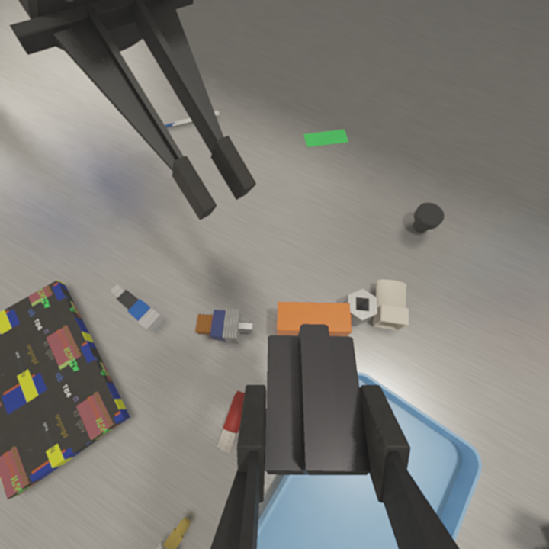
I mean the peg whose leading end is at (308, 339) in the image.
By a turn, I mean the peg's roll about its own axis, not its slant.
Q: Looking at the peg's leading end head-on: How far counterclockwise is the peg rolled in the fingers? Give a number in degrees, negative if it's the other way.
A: +1.6

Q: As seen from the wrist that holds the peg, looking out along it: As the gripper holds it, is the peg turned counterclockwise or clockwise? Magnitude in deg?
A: 1.6° clockwise
